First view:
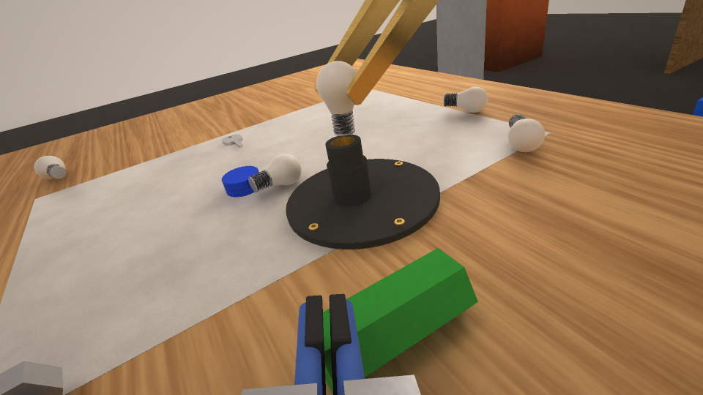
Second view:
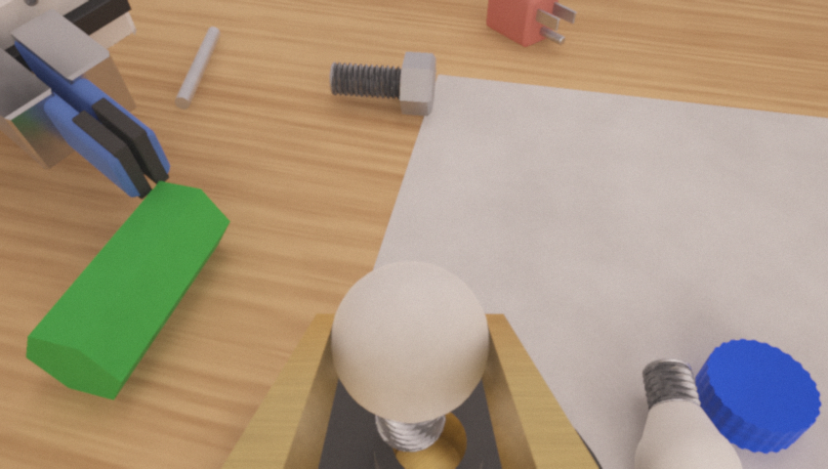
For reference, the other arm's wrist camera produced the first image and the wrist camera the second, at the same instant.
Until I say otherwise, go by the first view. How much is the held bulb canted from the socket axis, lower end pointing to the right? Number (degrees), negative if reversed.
-2.1

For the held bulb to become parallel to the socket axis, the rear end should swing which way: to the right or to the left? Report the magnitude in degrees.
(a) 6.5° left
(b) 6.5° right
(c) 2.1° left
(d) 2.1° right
c

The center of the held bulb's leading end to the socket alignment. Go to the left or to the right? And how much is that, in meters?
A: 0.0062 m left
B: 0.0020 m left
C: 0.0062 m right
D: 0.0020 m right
B

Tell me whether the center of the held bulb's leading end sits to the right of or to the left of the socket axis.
right

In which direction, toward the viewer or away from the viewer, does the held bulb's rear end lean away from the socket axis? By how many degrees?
away, 1.7°

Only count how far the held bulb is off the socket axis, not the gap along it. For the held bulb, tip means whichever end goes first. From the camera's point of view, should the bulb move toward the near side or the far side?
Toward the far side.

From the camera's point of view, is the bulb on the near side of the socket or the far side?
The near side.
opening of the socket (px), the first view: (342, 141)
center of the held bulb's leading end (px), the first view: (344, 132)
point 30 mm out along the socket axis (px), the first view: (334, 95)
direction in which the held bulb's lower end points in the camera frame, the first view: [0.12, 0.86, 0.50]
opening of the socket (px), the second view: (429, 439)
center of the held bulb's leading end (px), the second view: (410, 419)
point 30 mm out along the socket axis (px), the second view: (433, 360)
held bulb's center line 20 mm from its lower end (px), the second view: (410, 370)
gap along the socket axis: 0.0073 m
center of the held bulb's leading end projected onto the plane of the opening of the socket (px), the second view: (410, 436)
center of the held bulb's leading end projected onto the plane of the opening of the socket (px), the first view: (346, 143)
